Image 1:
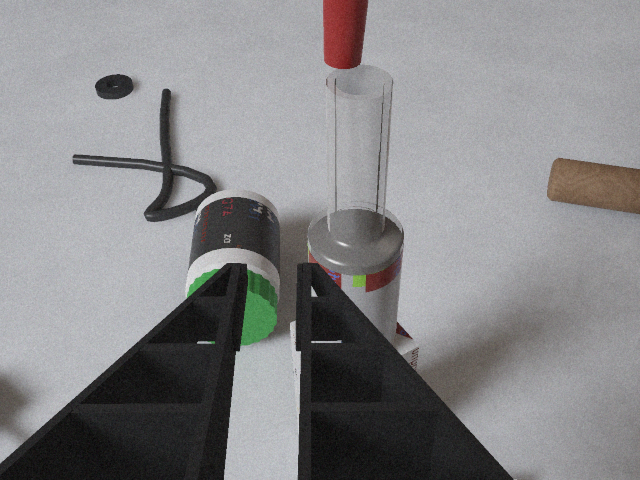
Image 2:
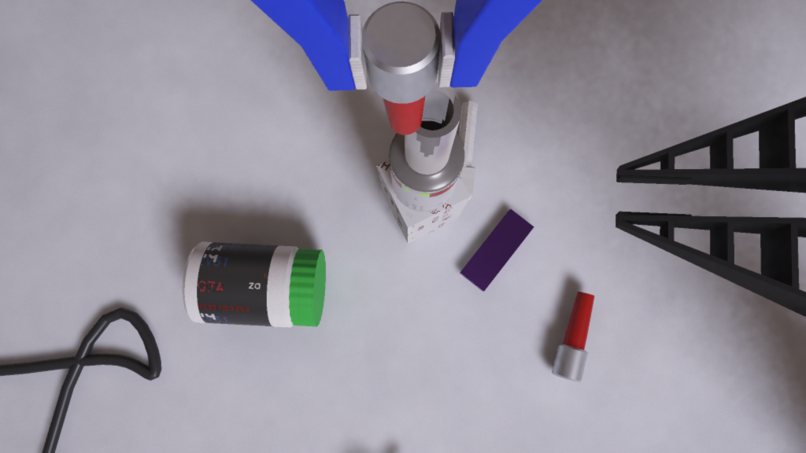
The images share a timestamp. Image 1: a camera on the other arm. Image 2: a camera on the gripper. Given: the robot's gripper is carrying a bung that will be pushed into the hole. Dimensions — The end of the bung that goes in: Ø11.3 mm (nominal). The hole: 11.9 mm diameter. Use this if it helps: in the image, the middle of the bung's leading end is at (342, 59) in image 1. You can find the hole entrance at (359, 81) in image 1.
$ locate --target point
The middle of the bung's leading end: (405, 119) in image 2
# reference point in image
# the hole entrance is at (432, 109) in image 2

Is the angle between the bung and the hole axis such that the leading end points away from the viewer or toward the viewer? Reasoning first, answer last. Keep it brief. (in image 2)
Leading end at (405, 119)
30 mm back along its center line: (402, 72)
If it were straight, that would be at (404, 77)
The difference has a component of 5.4 px away from the viewer
At about 4.21 px/mm, that's 5.4 / 4.21 = 1.3 mm
Its rear end leans asin(1.3 / 30) = 2° that way, so its leading end points toward the viewer
So: Toward
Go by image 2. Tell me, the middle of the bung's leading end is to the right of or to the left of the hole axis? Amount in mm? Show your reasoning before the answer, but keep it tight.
Leading end at (405, 119), hole at (432, 109)
Gap along the axis ≈ 1.7 mm
Pushed straight in, it lands at (405, 121)
Its miss has a component of 26.6 px to the left
Scale that way ≈ 3.55 px/mm
Offset = 26.6 / 3.55 = 7.5 mm
So: 7.5 mm left
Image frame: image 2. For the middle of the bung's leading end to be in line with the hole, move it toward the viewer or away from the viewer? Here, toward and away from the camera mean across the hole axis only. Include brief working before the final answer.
Image 2: leading end at (405, 119), hole at (432, 109)
Image 1: leading end at (342, 59), hole at (359, 81)
Let g be the gap along the axis, d the offset away from image 2's camera, and s the offset to the right in image 2
s ≈ -7.5 mm
In image 2 it looks -3.4 mm out along the axis: 0.33 g + 0.94 d + 0.07 s = -3.4
In image 1 it looks 5.2 mm out along the axis: 0.86 g + 0.04 d - 0.52 s = 5.2
Solving: g = 1.7 mm, d = -3.6 mm
So: Away
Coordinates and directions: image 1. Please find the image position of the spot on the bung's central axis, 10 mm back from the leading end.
(344, 21)
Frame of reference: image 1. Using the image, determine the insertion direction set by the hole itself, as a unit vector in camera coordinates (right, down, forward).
[0.01, 0.72, 0.70]
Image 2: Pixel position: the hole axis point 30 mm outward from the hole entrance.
(438, 66)
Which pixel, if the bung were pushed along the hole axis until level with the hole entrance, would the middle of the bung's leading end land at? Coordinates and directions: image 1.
(342, 66)
